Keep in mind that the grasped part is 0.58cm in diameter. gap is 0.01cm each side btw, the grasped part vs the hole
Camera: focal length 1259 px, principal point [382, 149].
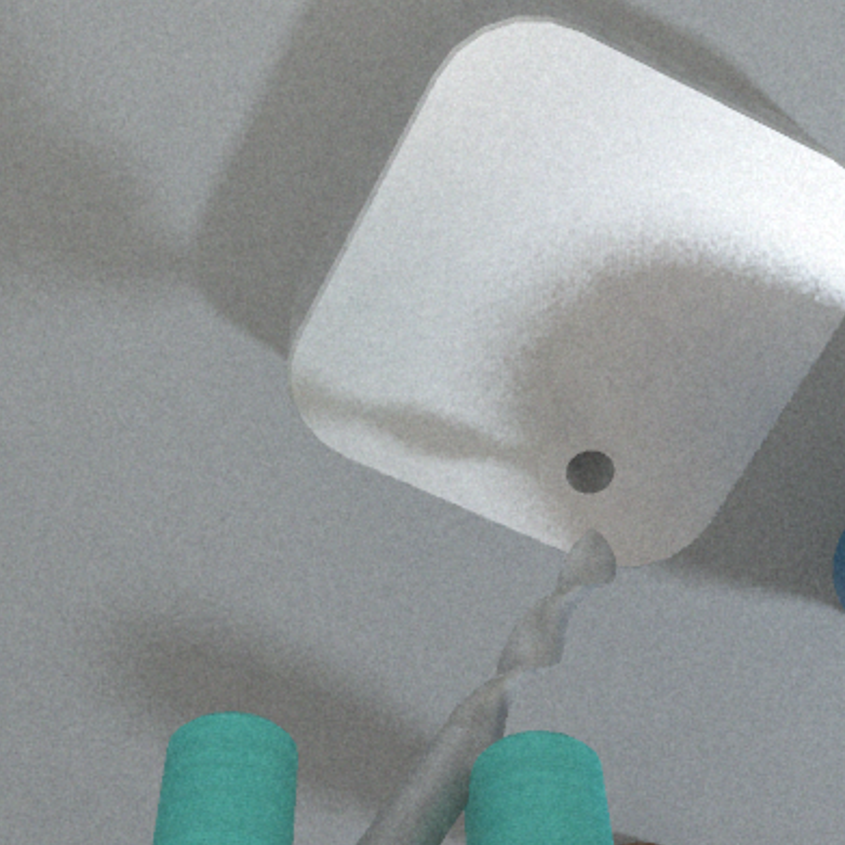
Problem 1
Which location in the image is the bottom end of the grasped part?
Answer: [602, 550]
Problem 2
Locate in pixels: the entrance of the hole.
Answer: [590, 472]
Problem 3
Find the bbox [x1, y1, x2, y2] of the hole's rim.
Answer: [566, 450, 614, 493]
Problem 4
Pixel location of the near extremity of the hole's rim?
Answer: [583, 451]
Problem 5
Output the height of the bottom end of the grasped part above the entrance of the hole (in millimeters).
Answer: 10.3 mm
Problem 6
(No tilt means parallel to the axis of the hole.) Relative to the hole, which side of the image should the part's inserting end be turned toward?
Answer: Left
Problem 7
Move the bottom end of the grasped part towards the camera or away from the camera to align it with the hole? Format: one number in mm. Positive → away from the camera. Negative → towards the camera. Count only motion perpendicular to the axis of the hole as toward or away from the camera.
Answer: -3.7
